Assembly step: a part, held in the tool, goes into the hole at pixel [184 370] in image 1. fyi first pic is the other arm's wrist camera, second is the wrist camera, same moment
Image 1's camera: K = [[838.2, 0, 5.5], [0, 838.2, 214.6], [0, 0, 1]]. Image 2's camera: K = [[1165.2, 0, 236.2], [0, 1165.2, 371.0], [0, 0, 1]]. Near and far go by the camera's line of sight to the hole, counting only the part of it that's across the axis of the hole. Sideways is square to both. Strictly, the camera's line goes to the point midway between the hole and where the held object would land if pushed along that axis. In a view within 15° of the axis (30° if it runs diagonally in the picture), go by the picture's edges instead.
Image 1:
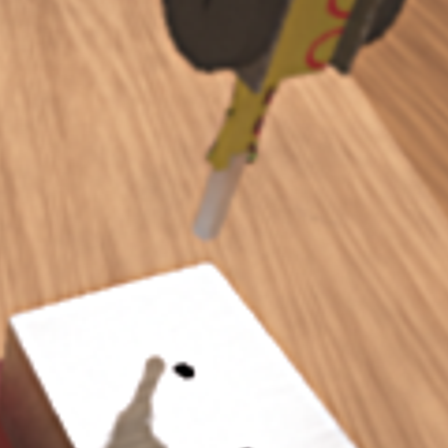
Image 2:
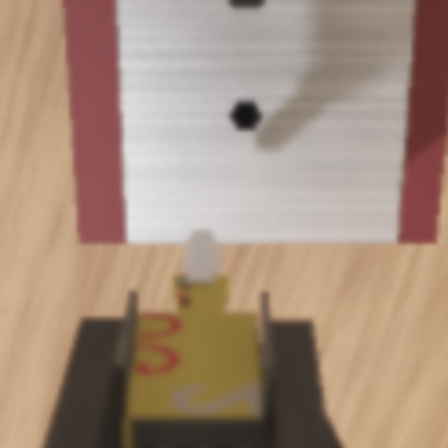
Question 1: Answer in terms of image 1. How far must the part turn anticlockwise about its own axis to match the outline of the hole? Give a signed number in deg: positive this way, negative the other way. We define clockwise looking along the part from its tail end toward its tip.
0
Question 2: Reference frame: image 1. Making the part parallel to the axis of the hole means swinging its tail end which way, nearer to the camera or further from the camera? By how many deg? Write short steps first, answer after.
If it were straight, the part would be seen about 49° from end-on
It's seen about 48° from end-on
Its tail end leans 49 - 48 = 1° nearer to the camera, so its tip points further from the camera
=> further, 1 deg
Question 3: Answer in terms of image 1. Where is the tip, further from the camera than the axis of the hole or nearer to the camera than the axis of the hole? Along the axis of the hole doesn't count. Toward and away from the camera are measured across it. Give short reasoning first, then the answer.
Image 1: tip at (204, 232), hole at (184, 370)
Image 2: tip at (201, 242), hole at (245, 116)
Let g be the gap along the axis, d the offset away from image 1's camera, and s the offset to the right in image 1
s ≈ -4.8 mm
In image 1 it looks 23.1 mm out along the axis: 0.64 g + 0.77 d + 0.02 s = 23.1
In image 2 it looks -6.8 mm across the axis (right is positive): -0.75 d - 0.66 s = -6.8
Solving: g = 20.3 mm, d = 13.3 mm
=> further
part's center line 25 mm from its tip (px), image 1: (245, 115)
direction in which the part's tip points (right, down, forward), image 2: [-0.01, -0.46, 0.89]
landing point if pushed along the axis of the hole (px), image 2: (205, 194)
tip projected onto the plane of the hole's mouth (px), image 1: (178, 309)
